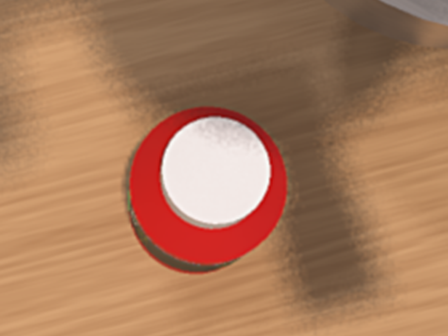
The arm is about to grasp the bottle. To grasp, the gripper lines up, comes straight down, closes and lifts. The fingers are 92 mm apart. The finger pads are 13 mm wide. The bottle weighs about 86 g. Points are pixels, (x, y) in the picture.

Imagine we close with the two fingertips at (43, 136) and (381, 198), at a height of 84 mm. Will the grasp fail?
No.
